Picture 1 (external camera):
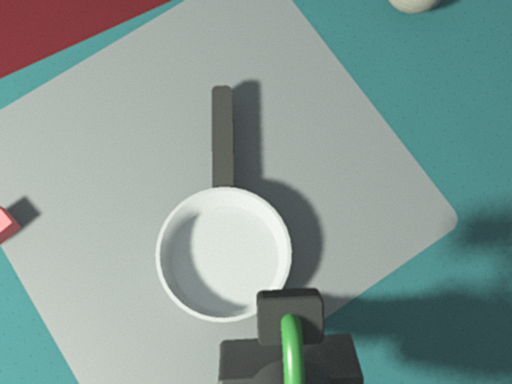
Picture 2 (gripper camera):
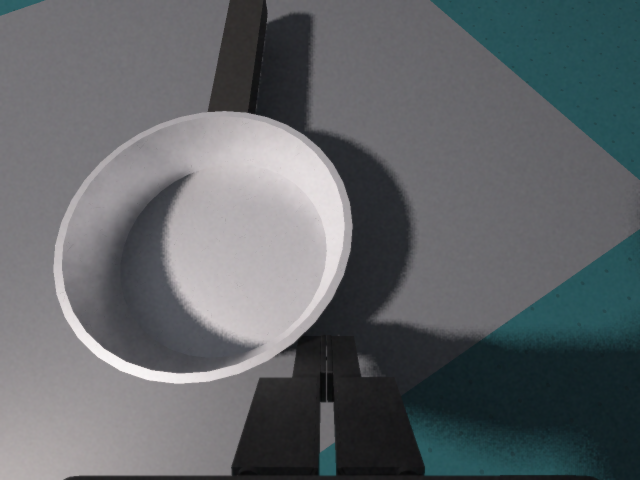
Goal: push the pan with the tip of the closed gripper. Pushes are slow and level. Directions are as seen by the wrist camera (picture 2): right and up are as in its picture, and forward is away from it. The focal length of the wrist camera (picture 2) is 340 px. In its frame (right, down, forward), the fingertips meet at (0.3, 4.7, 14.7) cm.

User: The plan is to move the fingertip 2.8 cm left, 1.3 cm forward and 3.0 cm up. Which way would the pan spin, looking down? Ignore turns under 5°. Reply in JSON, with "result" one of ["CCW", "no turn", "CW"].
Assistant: {"result": "no turn"}

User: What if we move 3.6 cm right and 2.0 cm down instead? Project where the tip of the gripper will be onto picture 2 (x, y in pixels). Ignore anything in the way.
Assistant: (408, 393)

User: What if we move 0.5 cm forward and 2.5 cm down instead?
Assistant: (326, 399)

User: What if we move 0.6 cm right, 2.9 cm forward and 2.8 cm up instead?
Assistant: (337, 277)

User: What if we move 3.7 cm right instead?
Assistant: (410, 348)
